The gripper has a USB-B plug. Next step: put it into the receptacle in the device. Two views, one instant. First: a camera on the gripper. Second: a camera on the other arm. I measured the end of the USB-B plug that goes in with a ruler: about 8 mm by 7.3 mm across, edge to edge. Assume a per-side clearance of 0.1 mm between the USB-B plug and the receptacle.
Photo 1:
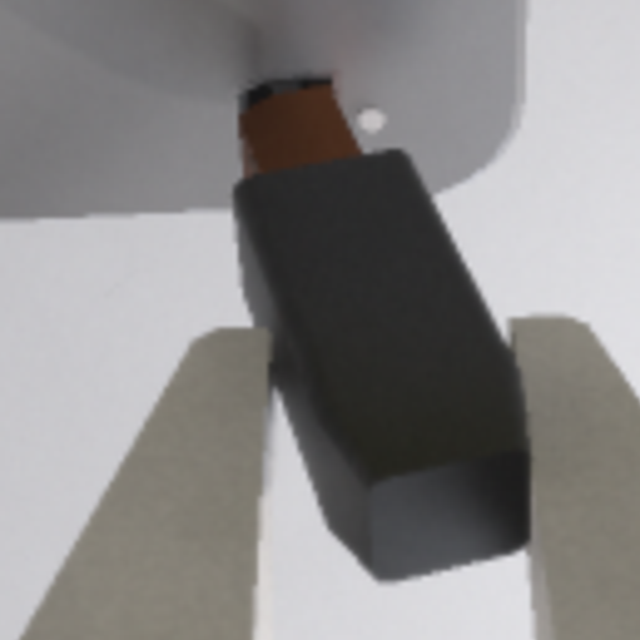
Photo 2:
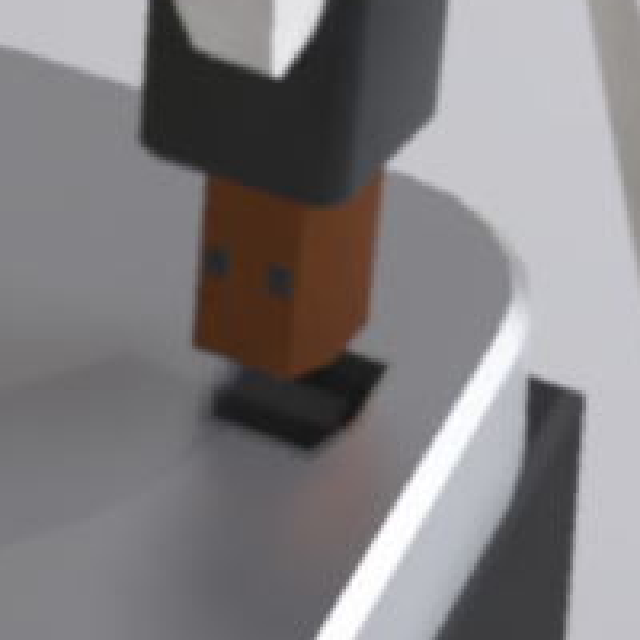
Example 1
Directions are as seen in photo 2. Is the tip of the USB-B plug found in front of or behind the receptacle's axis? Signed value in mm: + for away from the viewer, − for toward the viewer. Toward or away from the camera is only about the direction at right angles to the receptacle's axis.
0.5

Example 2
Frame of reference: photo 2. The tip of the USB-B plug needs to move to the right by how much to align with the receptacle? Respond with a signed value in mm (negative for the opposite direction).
1.1

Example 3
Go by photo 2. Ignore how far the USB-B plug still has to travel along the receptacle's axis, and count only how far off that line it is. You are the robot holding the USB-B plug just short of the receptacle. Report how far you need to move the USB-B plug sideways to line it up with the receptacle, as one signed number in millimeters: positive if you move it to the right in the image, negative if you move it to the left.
+1.1 mm

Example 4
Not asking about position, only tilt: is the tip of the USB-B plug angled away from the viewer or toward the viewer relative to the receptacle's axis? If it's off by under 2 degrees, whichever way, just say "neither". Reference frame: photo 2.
Toward

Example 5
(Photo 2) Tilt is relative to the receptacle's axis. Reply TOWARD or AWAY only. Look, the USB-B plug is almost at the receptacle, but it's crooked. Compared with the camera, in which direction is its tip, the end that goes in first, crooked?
TOWARD
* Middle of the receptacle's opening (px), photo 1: [288, 121]
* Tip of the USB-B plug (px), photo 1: [285, 135]
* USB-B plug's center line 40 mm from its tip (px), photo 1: [437, 485]
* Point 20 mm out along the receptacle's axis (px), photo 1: [284, 287]
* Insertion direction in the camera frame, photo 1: [-0.04, -0.68, 0.73]
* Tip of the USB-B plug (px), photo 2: [269, 335]
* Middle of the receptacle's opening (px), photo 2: [290, 386]
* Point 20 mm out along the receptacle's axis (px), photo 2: [290, 104]
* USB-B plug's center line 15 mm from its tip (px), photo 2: [292, 83]
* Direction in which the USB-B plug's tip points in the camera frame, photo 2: [-0.04, 0.91, 0.41]
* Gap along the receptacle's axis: 3.4 mm
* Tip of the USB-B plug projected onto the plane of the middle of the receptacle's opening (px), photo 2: [270, 380]
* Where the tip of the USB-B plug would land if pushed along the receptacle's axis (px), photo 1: [286, 109]

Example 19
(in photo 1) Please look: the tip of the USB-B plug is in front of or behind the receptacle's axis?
In front

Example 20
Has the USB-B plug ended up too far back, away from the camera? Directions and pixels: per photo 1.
No
